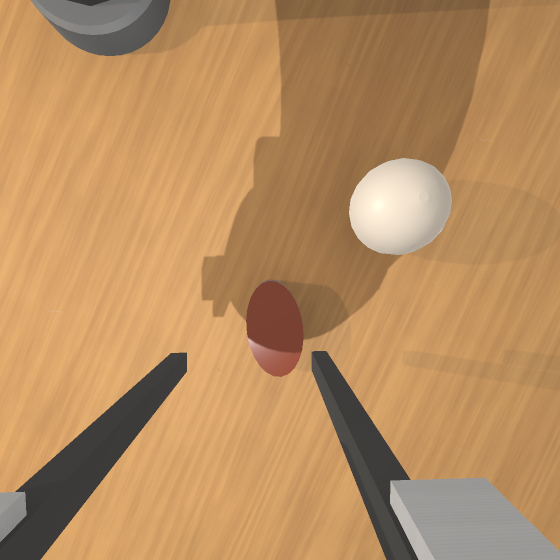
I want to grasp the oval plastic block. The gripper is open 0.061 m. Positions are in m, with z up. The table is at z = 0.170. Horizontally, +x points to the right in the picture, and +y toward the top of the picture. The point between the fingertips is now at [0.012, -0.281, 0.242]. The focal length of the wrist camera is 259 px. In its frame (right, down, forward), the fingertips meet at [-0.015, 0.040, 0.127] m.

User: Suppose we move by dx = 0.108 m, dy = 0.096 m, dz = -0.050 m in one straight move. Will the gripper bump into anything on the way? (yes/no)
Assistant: yes

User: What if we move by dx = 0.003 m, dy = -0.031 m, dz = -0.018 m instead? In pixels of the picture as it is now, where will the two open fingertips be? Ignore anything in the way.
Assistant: [204, 404] and [311, 402]

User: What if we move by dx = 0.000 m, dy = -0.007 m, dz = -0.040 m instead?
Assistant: [207, 348] and [301, 347]
